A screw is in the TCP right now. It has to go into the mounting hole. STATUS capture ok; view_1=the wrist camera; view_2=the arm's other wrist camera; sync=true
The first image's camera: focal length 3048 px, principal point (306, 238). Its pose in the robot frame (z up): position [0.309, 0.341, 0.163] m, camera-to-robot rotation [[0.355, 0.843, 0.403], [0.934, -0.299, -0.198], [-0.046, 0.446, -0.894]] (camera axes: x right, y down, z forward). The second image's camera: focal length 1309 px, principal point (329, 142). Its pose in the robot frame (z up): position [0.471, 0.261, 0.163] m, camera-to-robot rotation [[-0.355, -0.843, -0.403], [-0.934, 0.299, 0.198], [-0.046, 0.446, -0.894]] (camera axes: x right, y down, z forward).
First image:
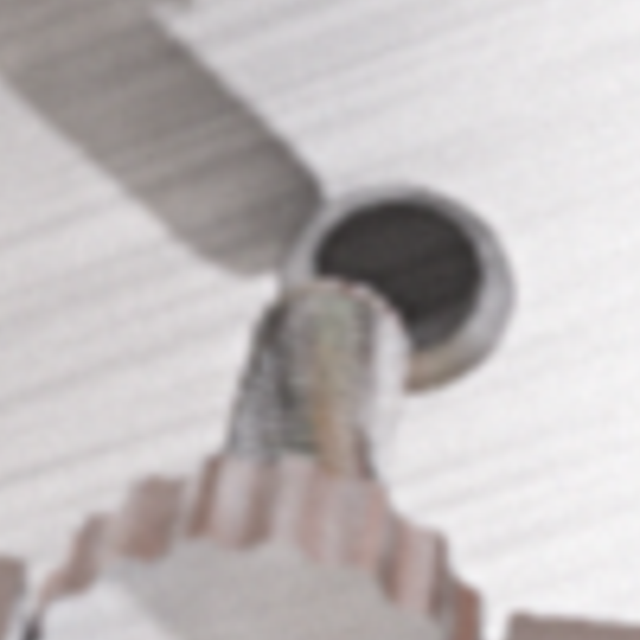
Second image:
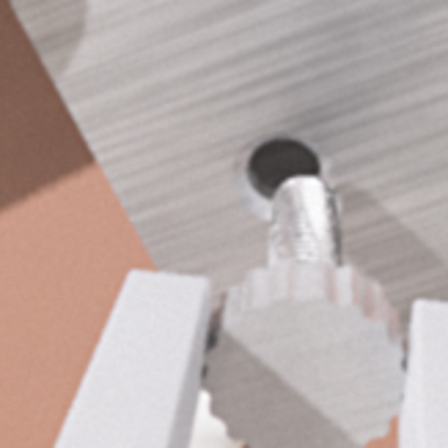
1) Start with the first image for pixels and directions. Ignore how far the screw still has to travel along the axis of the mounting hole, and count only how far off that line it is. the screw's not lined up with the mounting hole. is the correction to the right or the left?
to the right
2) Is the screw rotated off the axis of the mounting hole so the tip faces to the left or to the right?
right
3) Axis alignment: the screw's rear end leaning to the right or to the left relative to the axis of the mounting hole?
left
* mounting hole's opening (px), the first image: (395, 292)
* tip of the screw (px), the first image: (328, 350)
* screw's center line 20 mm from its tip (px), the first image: (292, 522)
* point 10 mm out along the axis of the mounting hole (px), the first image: (392, 369)
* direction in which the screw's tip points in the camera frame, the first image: [0.10, -0.44, 0.89]
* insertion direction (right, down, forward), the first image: [0.05, -0.45, 0.89]
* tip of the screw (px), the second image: (306, 205)
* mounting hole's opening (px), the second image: (283, 177)
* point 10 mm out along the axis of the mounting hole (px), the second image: (277, 210)
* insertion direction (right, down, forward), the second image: [0.05, -0.45, 0.89]
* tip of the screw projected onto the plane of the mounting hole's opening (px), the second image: (309, 179)
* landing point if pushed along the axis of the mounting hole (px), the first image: (333, 289)
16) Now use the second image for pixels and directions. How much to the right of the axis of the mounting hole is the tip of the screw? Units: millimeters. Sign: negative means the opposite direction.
+4
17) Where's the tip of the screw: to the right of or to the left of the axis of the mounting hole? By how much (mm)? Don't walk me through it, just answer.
4 mm right
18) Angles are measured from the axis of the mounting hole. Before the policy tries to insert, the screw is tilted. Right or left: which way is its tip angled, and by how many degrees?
Left, 3 degrees
